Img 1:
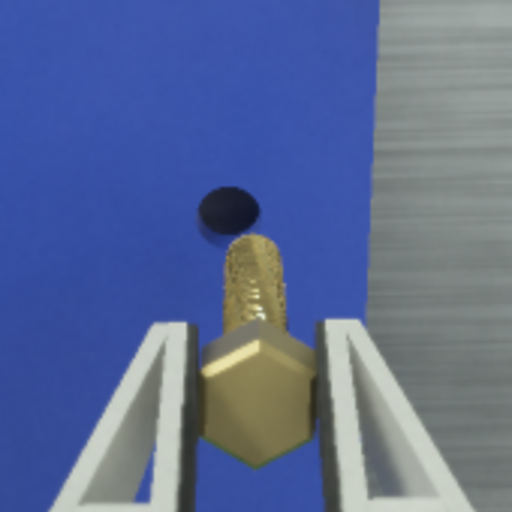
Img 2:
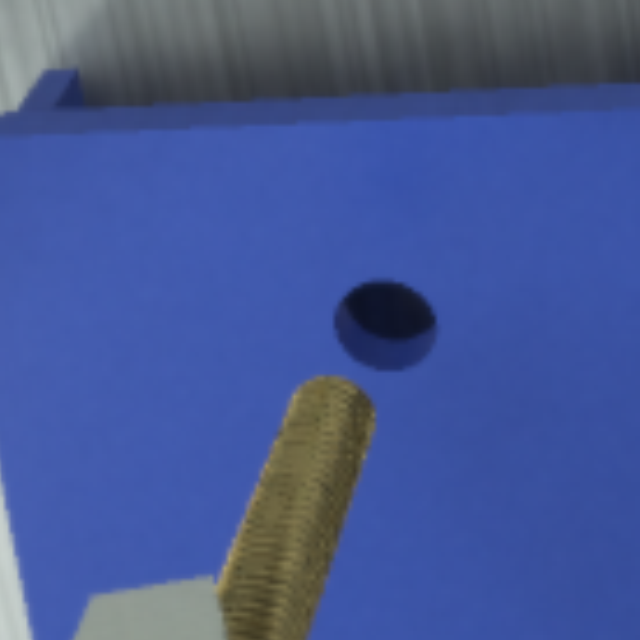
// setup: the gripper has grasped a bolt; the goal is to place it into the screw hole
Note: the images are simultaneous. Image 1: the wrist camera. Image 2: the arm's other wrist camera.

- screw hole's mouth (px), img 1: (228, 217)
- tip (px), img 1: (253, 260)
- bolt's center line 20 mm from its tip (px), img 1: (255, 332)
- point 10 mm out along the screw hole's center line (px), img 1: (227, 248)
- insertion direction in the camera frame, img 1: [-0.01, -0.12, 0.99]
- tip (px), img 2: (333, 411)
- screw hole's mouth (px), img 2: (385, 326)
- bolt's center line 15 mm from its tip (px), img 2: (286, 543)
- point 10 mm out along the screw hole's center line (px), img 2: (367, 397)
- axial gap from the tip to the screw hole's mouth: 16.2 mm
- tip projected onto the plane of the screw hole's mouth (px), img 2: (366, 293)
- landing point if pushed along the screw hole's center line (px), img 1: (252, 208)

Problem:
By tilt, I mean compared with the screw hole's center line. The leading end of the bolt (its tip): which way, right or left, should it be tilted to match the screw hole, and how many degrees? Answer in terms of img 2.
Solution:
Left, 3°

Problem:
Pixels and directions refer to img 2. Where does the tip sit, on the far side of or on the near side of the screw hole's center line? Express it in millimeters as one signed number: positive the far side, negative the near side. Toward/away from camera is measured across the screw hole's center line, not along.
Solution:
-2.2

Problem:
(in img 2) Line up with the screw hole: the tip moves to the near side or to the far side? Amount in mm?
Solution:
2.2 mm to the far side

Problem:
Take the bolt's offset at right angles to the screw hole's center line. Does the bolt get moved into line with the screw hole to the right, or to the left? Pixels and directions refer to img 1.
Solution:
left

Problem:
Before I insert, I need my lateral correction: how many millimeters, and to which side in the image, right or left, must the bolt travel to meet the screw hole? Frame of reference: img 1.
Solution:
2.7 mm, left
